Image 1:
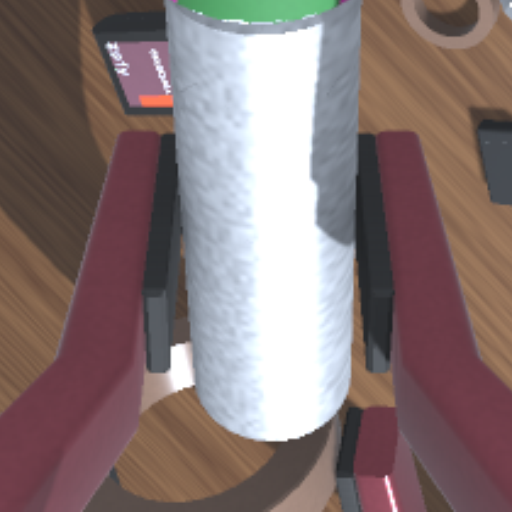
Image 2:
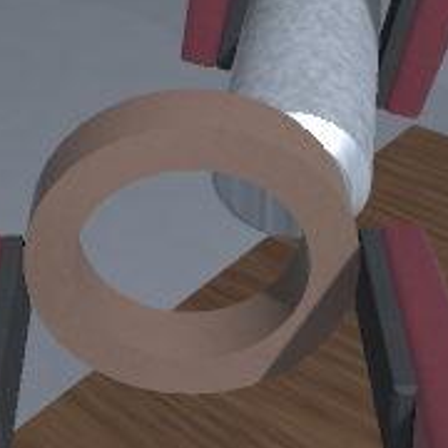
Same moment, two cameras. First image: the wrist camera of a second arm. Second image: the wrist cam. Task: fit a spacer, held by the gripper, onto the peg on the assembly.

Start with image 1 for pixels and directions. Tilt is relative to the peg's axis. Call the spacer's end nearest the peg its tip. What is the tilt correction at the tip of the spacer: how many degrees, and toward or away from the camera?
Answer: 7° toward the camera
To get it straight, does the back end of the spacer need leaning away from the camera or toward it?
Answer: Away from the camera
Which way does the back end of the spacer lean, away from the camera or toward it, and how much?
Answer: Toward the camera, 7 degrees.
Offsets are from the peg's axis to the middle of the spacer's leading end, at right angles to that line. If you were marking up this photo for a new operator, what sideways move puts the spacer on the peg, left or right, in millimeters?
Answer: Right, 9.4 mm
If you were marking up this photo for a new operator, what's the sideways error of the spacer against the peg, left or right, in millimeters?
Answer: Left, 9.4 mm
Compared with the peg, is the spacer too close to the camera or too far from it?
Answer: Too far
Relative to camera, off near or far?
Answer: Far
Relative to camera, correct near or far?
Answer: Near
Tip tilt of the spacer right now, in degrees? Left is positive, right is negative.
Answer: +8°
